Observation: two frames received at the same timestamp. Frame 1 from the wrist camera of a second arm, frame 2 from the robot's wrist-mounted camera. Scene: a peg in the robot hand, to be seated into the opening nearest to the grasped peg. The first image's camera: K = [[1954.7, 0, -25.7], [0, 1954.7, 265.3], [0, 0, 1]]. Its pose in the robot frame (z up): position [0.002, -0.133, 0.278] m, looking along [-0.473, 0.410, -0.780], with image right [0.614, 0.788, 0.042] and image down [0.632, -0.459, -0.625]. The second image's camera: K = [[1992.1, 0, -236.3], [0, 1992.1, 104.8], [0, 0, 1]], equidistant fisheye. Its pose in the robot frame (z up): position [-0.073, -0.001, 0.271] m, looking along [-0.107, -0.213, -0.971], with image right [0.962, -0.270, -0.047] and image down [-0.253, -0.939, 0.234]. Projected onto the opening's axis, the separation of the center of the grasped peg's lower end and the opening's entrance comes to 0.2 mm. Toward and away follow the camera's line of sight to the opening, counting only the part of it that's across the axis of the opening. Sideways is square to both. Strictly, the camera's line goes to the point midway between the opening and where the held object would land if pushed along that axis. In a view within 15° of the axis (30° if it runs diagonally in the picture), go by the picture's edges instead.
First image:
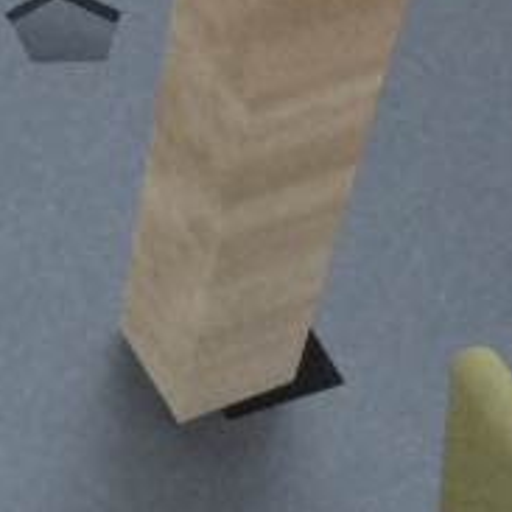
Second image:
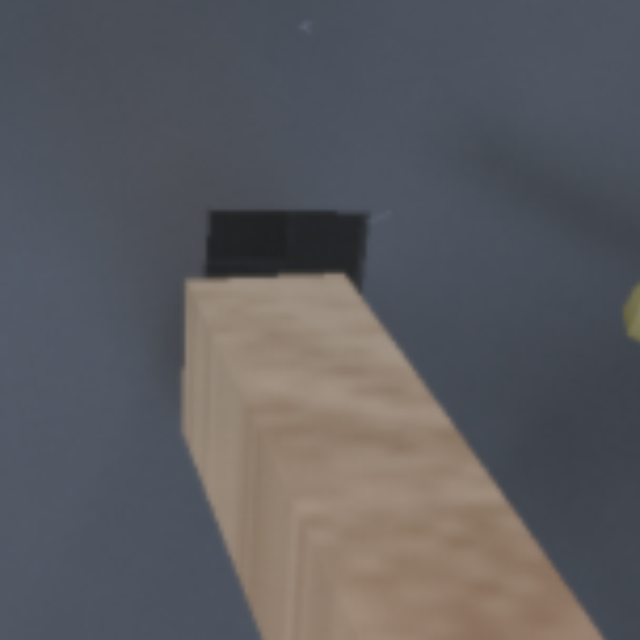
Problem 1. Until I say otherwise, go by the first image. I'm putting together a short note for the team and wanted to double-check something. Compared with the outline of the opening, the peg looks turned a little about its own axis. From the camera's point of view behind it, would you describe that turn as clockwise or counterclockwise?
Counterclockwise
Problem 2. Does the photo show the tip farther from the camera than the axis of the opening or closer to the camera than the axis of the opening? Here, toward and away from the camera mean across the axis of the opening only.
closer
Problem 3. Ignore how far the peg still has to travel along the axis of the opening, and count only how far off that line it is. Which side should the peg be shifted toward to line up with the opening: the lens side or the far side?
the far side
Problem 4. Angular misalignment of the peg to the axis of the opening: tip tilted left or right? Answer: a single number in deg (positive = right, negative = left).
0
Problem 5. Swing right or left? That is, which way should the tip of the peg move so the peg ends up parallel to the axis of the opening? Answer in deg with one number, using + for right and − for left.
0
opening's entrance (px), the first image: (257, 351)
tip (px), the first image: (204, 354)
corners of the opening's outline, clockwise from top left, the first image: (170, 319), (285, 285), (346, 383), (227, 421)
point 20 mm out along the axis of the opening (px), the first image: (297, 196)
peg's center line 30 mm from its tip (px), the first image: (261, 109)
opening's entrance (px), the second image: (283, 289)
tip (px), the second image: (262, 352)
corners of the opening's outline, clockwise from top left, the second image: (209, 209), (369, 212), (354, 366), (196, 365)
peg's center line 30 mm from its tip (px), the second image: (365, 544)
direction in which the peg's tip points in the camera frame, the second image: [0.05, -0.23, 0.97]
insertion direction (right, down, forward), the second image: [0.05, -0.23, 0.97]
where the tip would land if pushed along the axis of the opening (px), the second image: (261, 351)
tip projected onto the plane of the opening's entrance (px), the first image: (204, 355)
